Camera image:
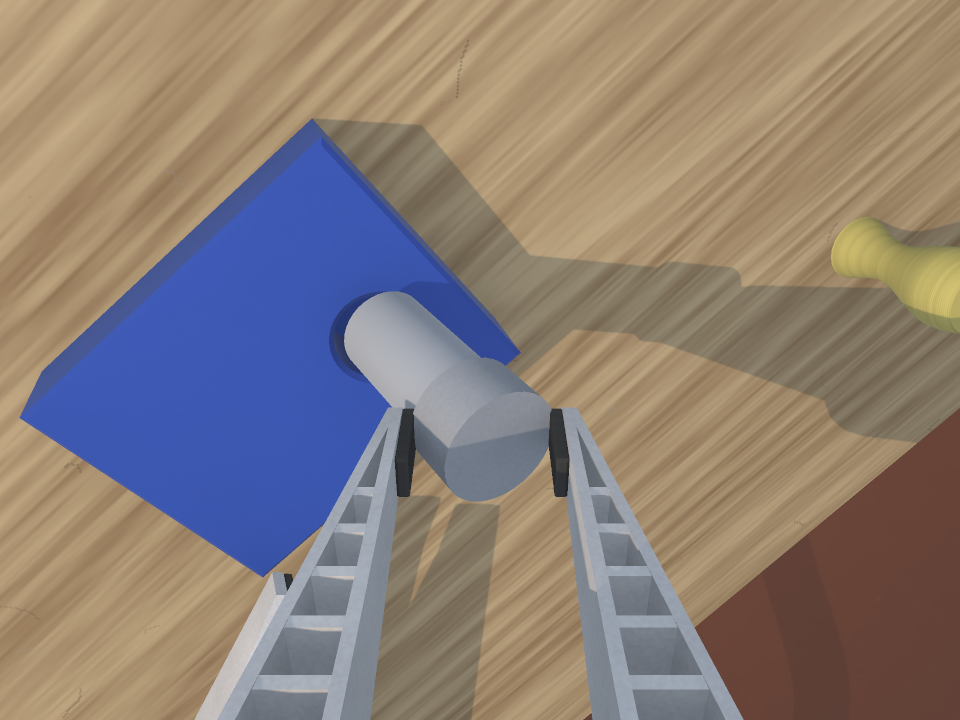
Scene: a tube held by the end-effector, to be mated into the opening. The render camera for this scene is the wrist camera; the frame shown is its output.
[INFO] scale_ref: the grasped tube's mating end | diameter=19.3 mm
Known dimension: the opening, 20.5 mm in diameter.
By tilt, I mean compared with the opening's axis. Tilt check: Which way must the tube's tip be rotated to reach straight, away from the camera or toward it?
The tip must be rotated 11° away from the camera.
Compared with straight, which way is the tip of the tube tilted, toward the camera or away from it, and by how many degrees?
Toward the camera, 11°
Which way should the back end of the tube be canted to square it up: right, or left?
It should be canted left.
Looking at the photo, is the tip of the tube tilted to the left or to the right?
To the left.
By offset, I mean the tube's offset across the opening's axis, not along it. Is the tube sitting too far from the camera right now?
No
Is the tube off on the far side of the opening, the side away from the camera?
No
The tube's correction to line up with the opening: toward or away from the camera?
Away
